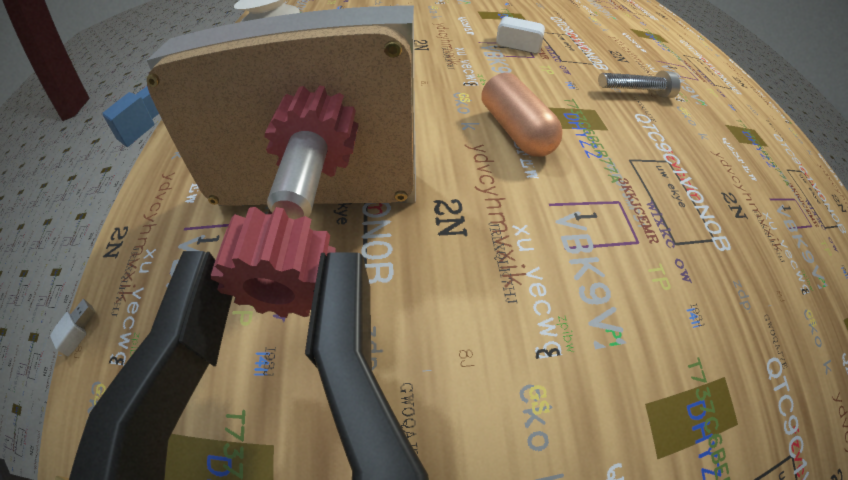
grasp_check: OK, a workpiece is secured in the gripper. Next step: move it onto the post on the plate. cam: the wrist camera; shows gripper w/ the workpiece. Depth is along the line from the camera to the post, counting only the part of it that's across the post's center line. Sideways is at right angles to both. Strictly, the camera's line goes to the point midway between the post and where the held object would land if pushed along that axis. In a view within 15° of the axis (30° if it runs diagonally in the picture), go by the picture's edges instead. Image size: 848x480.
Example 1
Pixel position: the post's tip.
(287, 211)
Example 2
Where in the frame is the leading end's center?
(280, 243)
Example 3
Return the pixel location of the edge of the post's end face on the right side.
(303, 216)
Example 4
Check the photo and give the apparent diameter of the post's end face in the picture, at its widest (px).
33 px
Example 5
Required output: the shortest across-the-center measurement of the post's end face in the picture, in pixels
20 px
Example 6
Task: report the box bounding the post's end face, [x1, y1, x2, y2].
[271, 200, 303, 222]
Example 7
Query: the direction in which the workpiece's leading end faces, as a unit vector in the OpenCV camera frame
[0.00, -0.81, 0.59]
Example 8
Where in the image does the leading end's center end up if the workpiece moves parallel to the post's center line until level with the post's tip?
(288, 213)
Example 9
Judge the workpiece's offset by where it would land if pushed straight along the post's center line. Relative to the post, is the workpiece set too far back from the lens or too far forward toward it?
Too far back from the lens, 0.8 mm.
